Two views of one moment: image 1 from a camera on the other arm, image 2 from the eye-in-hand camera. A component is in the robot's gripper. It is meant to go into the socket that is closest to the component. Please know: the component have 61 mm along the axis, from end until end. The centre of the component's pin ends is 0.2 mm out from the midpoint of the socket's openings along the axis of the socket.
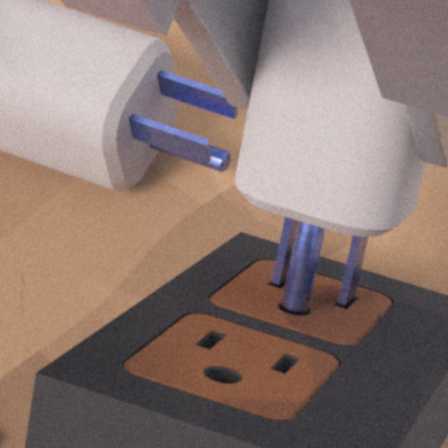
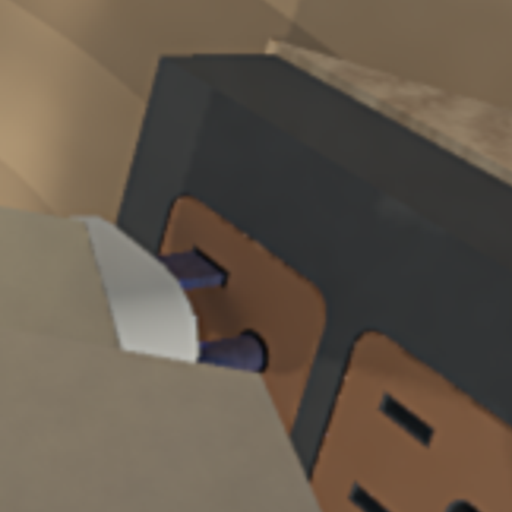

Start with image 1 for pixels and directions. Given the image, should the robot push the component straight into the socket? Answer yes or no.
Yes. It's lined up and straight, so slide it straight in.
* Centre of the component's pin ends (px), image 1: (304, 298)
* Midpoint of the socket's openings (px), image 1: (304, 299)
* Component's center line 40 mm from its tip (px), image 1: (351, 80)
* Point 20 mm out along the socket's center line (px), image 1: (327, 193)
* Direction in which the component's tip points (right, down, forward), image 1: [-0.23, 0.91, 0.35]
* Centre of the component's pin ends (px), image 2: (221, 328)
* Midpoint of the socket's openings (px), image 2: (222, 327)
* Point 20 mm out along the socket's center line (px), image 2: (108, 345)
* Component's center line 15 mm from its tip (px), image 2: (137, 341)
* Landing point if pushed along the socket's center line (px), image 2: (222, 328)
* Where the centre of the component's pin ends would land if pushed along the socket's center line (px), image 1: (304, 299)
